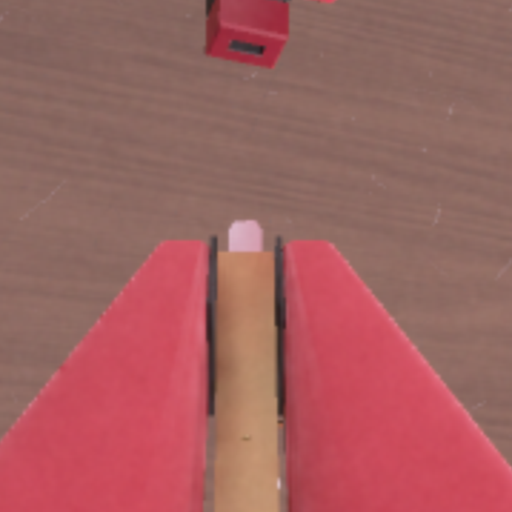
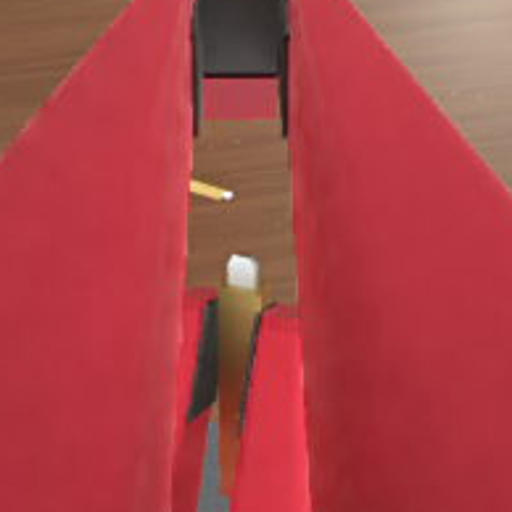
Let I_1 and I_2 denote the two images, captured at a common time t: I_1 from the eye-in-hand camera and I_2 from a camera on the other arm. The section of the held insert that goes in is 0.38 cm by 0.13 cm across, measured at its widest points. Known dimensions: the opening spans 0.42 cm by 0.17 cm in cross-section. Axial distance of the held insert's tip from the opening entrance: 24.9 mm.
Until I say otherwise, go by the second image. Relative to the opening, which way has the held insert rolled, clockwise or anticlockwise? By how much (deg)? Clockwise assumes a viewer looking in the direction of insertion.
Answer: Can't tell exactly from this view: probably between 12° anticlockwise and 43° anticlockwise. A closer look or another angle would help.
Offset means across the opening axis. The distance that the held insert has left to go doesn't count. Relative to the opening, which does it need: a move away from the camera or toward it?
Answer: toward
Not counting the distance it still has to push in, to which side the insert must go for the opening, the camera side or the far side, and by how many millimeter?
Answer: To the camera side, 1.7 mm.
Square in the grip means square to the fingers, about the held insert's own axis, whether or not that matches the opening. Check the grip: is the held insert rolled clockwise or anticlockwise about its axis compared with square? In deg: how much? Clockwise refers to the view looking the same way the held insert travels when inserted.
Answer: Can't tell exactly from this view: probably between 23° clockwise and 9° anticlockwise. A closer look or another angle would help.
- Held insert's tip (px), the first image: (245, 222)
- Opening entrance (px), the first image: (246, 48)
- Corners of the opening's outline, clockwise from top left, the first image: (232, 40), (264, 47), (260, 55), (228, 49)
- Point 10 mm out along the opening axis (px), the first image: (246, 111)
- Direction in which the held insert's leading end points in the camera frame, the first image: [-0.02, -0.84, 0.54]
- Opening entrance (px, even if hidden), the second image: (240, 106)
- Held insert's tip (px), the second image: (242, 255)
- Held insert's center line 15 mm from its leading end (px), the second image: (242, 340)
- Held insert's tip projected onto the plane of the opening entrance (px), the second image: (242, 99)
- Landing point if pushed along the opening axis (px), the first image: (245, 57)
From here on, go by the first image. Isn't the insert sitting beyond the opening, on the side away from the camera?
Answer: Yes
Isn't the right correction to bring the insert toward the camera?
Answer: Yes
